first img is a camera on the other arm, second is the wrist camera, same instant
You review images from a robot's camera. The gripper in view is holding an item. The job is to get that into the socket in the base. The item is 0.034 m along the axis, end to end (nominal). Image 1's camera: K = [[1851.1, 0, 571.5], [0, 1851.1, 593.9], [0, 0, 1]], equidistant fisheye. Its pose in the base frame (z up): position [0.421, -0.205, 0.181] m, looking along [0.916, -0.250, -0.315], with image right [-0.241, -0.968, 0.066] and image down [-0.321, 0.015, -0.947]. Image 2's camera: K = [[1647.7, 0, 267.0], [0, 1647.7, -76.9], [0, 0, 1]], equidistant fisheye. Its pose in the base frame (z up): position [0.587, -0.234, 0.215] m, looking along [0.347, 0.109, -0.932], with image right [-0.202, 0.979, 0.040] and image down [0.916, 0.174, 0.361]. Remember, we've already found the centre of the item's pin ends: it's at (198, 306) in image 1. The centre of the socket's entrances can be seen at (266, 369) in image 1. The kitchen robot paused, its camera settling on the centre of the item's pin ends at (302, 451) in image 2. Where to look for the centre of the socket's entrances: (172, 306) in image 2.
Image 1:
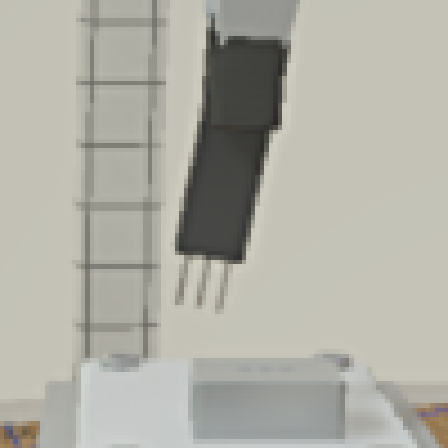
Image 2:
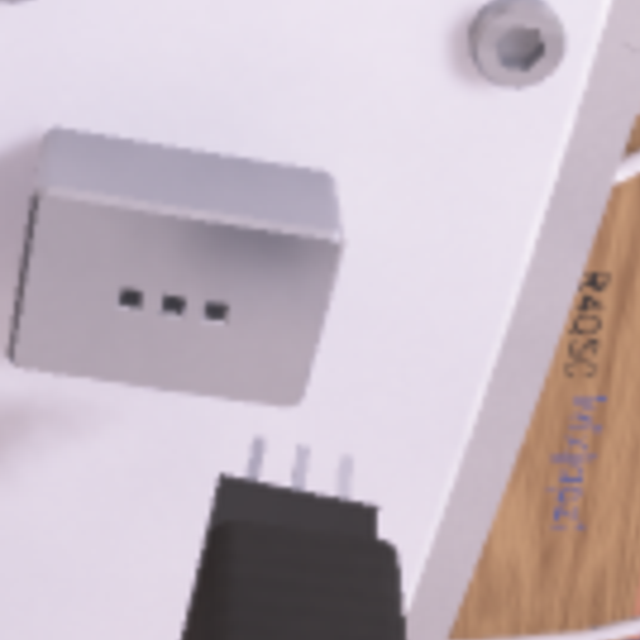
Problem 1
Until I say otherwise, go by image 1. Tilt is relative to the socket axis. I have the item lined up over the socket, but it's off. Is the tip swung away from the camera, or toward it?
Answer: Away from the camera.
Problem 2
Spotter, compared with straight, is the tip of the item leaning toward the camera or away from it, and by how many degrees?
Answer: Away from the camera, 5°
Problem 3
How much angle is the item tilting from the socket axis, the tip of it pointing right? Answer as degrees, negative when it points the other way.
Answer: -10
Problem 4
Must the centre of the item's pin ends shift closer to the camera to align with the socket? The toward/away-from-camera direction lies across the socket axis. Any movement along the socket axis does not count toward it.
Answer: Yes
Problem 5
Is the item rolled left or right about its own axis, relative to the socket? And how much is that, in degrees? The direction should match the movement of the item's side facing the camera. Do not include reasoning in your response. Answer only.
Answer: 1° right
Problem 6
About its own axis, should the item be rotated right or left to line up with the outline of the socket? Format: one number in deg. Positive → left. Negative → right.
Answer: 1
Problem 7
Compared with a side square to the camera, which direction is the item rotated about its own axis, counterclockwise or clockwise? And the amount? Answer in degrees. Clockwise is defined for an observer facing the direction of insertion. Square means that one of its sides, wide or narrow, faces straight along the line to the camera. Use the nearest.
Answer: Can't tell exactly from this view: probably between 19° clockwise and 25° counterclockwise. A closer look or another angle would help.
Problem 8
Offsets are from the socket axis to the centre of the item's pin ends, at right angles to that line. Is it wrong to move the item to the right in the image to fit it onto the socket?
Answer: No
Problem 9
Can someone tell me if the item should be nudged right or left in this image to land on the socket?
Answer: It should be nudged right.
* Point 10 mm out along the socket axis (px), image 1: (268, 287)
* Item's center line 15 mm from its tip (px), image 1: (222, 188)
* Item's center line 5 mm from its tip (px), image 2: (295, 499)
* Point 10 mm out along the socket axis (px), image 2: (170, 411)
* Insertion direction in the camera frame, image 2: [-0.04, -0.36, 0.93]
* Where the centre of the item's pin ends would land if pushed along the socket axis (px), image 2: (295, 379)
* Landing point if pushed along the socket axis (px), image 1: (197, 362)
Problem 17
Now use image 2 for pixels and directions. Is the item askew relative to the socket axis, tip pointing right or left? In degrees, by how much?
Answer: 8° right
